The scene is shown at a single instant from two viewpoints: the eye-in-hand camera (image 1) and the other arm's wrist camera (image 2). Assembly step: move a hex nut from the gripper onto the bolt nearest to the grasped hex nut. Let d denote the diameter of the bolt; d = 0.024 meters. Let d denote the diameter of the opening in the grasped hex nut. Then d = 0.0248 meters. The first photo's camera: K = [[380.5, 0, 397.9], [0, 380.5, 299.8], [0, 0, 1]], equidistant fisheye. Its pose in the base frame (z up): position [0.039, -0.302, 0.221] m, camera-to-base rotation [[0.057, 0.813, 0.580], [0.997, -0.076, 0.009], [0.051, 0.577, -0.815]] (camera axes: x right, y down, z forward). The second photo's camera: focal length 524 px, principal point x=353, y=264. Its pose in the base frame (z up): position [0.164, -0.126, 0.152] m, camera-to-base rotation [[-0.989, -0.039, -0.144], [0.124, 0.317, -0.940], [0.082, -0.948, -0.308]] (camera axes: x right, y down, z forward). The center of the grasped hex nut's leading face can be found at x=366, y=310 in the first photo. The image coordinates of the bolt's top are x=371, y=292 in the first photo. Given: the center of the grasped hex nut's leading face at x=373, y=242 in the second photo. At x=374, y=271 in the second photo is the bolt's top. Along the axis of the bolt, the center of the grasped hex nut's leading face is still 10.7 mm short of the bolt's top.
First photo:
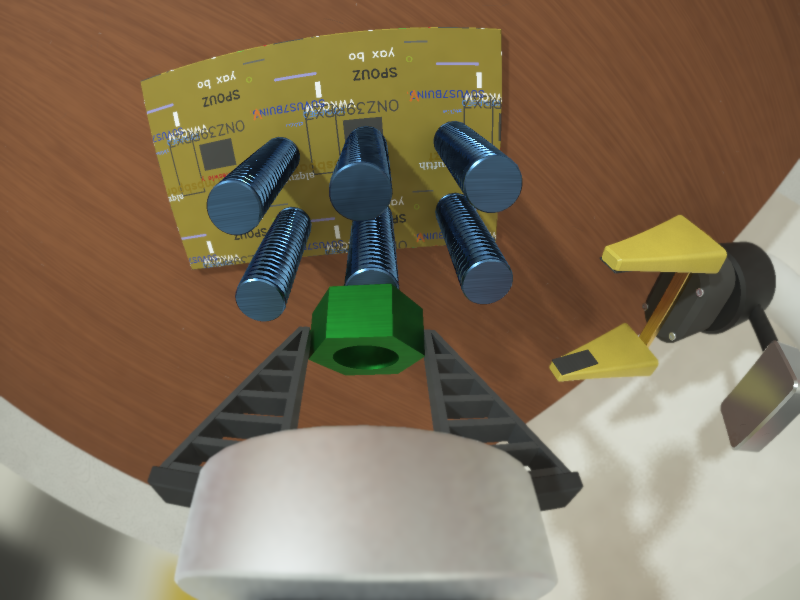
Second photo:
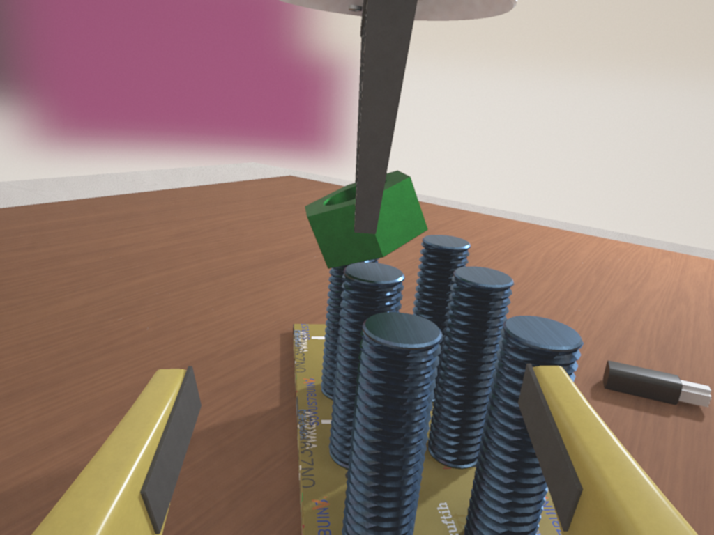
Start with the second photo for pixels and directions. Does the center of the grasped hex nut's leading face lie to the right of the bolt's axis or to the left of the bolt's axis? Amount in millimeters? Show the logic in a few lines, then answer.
Leading end at x=373, y=242, bolt at x=374, y=271
Gap along the axis ≈ 10.7 mm
Pushed straight on, it lands at x=370, y=269
Its miss has a component of 3.7 px to the left
Scale that way ≈ 2.62 px/mm
Offset = 3.7 / 2.62 = 1.4 mm
Final answer: 1.4 mm left
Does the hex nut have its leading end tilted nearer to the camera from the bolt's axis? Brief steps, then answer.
If it were straight, the hex nut would be seen about 75° from end-on
It's seen about 74° from end-on
Its rear end leans 75 - 74 = 1° nearer to the camera, so its leading end points further from the camera
Final answer: no
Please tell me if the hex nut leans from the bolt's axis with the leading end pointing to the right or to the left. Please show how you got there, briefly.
Leading end at x=373, y=242
20 mm back along its center line: x=355, y=193
If it were straight, that would be at x=378, y=189
The difference has a component of 22.9 px to the left
At about 2.74 px/mm, that's 22.9 / 2.74 = 8.4 mm
Its rear end leans asin(8.4 / 20) = 25° that way, so its leading end points to the right
Final answer: right
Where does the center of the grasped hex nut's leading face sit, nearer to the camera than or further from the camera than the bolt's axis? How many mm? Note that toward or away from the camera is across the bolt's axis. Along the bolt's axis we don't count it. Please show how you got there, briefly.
The second photo: leading end at x=373, y=242, bolt at x=374, y=271
The first photo: leading end at x=366, y=310, bolt at x=371, y=292
Let g be the gap along the axis, d the offset away from the second photo's camera, and s the offset to the right in the second photo
s ≈ -1.4 mm
In the second photo it looks 10.7 mm out along the axis: 0.95 g + 0.32 d = 10.7
In the first photo it looks -1.9 mm across the axis (right is positive): -1.0 d + 0.08 s = -1.9
Solving: g = 10.7 mm, d = 1.8 mm
Final answer: 1.8 mm further
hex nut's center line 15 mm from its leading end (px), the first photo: x=366, y=345
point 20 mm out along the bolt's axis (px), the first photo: x=371, y=322
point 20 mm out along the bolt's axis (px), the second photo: x=379, y=220
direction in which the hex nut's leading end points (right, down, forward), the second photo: [0.34, 0.89, 0.30]
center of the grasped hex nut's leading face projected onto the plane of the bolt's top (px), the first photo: x=367, y=294
